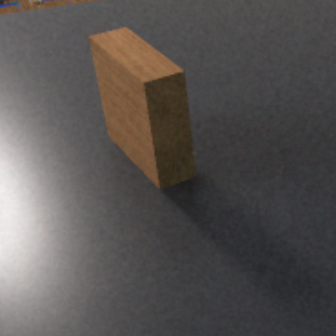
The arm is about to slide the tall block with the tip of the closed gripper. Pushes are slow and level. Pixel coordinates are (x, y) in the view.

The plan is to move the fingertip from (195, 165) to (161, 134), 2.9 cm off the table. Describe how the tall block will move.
It slides along with almost no turn.
